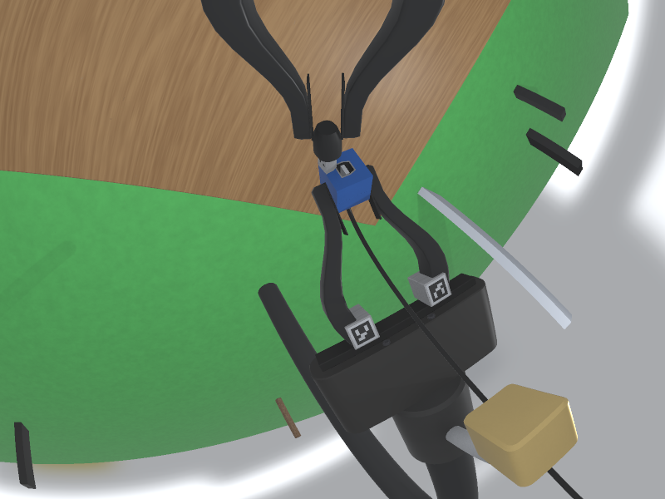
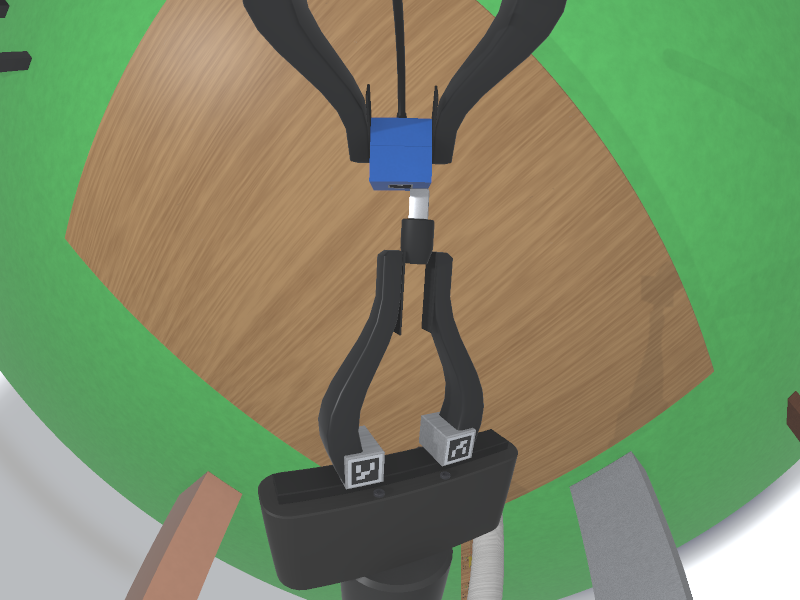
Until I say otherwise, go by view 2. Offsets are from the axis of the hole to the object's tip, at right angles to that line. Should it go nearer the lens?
Yes
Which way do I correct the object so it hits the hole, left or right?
left
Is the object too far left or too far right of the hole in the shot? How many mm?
Right, 7.6 mm
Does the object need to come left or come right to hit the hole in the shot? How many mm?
Left, 7.6 mm
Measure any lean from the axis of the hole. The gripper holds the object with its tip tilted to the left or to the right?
The tip is tilted to the right.
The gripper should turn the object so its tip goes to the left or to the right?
So the tip goes to the left.
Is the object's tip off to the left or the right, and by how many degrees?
The right, 1.9°
